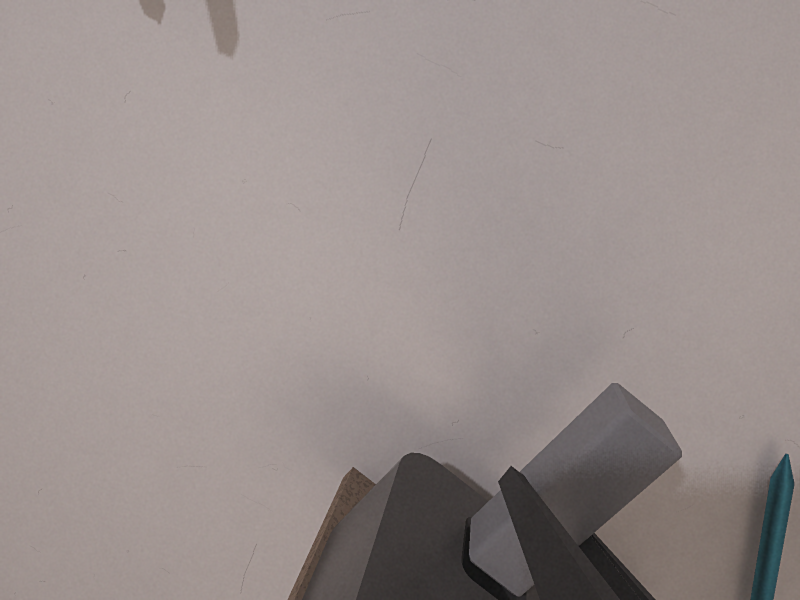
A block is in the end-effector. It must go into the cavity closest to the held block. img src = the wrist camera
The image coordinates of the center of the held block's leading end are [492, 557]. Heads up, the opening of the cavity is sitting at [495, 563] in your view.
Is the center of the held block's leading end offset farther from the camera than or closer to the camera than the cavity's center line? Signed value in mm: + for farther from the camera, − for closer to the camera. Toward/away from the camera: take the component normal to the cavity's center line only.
0
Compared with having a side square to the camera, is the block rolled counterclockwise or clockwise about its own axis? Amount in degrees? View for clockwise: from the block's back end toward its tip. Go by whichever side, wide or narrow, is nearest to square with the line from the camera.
counterclockwise, 28°
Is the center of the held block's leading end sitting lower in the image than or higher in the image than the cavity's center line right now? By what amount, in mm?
higher, 1 mm
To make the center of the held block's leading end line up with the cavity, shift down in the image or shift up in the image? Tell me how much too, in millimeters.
down, 1 mm
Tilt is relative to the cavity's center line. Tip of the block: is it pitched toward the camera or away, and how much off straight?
Toward, 3°
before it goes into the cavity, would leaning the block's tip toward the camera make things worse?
yes
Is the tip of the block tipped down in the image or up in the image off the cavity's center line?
down
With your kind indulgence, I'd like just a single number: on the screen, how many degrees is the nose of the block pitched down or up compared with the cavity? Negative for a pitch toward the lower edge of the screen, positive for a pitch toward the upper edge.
-2°
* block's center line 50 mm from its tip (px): [640, 422]
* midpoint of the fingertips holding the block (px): [543, 503]
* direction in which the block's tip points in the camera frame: [-0.61, 0.74, 0.29]
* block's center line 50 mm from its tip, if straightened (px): [644, 429]
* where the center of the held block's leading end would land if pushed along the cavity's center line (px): [491, 558]
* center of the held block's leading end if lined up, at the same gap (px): [496, 561]
